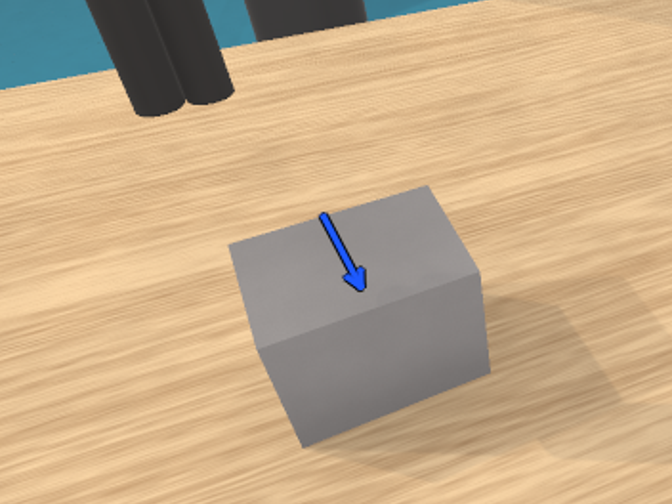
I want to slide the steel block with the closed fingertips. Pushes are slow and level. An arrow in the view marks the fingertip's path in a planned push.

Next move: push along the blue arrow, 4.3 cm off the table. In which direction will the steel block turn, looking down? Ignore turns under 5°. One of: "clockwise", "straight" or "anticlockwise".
straight
